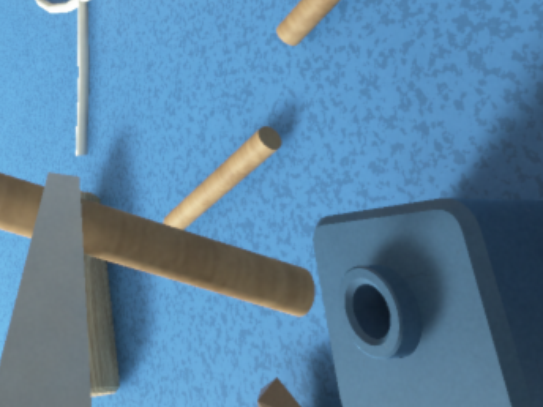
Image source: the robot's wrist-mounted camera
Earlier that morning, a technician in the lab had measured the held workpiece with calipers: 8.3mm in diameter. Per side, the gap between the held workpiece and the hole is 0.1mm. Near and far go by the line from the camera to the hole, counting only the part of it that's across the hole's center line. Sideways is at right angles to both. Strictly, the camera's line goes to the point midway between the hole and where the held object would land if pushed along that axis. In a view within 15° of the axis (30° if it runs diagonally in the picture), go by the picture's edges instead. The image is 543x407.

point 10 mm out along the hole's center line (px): [320, 314]
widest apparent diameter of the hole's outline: 57 px
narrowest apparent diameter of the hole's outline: 34 px
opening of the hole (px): [366, 311]
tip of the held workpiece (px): [300, 291]
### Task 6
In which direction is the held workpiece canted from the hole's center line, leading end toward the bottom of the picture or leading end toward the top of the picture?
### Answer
down
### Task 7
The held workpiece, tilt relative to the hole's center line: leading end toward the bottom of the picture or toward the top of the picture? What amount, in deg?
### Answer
down, 15°
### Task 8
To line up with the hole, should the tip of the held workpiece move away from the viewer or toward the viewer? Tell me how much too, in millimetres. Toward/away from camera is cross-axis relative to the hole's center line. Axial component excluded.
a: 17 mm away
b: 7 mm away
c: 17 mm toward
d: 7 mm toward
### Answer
d
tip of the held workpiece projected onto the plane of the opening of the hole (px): [333, 290]
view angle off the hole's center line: 47°
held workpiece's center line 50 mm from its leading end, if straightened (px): [37, 303]
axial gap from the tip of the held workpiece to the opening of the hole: 8 mm
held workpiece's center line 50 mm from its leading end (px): [48, 215]
